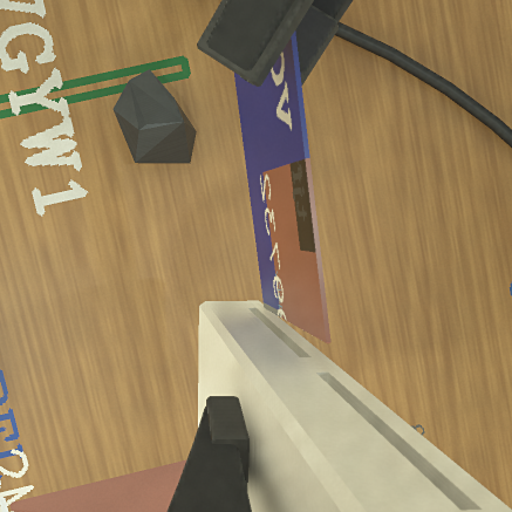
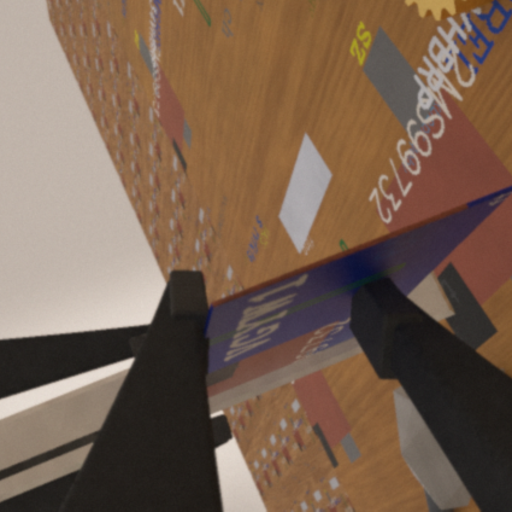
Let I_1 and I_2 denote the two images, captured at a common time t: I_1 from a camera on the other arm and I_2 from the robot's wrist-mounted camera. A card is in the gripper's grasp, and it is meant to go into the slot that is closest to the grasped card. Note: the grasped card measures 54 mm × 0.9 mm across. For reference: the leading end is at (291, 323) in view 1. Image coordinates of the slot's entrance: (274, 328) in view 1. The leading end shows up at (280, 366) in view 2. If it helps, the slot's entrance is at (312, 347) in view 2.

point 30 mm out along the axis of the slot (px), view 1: (278, 202)
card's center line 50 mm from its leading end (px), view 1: (264, 94)
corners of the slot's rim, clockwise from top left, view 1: (247, 307), (256, 307), (311, 357), (299, 357)
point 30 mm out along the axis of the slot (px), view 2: (340, 335)
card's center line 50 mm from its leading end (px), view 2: (320, 310)
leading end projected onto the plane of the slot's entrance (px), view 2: (278, 367)
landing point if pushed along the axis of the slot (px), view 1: (291, 338)
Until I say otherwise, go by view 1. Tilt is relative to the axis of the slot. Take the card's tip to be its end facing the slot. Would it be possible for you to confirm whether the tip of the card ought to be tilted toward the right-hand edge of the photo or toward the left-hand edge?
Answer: It ought to be tilted toward the left-hand edge.
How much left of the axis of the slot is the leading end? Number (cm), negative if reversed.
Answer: -0.40
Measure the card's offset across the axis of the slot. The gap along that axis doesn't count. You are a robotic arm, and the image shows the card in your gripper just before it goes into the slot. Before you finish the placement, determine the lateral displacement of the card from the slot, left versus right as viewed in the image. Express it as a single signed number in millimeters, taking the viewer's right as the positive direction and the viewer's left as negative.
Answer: +4.0 mm
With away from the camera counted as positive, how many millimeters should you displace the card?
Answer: 10.3 mm
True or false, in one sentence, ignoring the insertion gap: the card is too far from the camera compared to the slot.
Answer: False, it is not too far from the camera.
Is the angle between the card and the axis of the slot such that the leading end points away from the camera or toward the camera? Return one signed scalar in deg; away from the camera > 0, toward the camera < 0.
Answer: -1
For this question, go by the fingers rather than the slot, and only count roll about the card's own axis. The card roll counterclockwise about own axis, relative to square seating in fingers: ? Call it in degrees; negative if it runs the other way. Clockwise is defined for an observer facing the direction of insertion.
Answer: 22
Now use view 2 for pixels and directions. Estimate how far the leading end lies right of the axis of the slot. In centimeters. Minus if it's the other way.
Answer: -0.97
